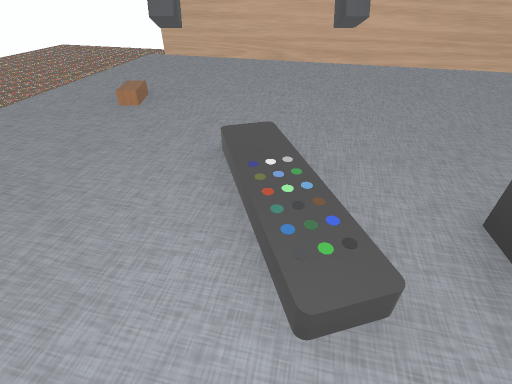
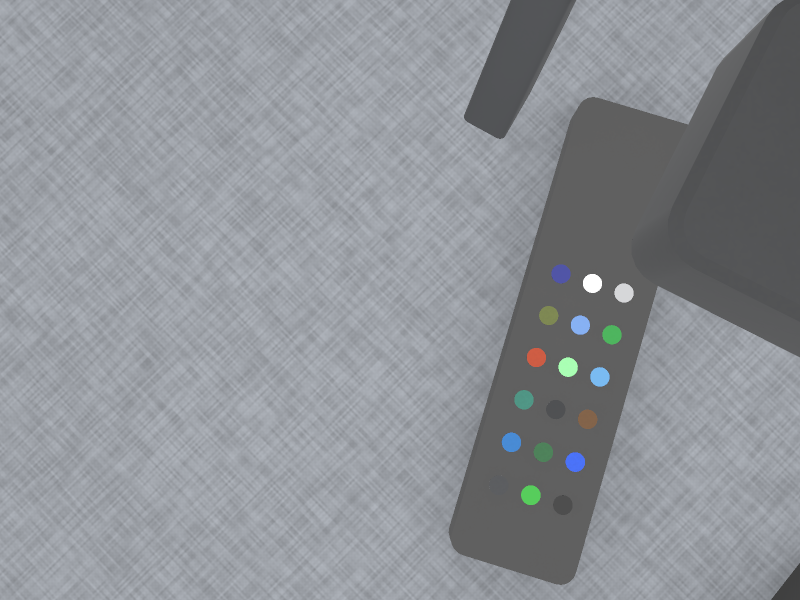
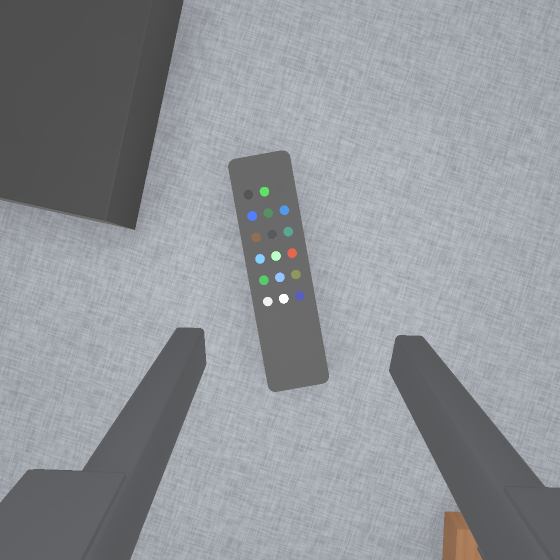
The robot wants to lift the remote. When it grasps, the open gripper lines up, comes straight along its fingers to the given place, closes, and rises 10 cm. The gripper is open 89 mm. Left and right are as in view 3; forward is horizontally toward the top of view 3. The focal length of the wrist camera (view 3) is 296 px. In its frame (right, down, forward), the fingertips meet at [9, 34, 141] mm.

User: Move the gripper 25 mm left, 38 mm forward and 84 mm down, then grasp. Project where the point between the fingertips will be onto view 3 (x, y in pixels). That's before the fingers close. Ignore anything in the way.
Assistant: [258, 273]

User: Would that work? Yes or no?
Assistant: Yes
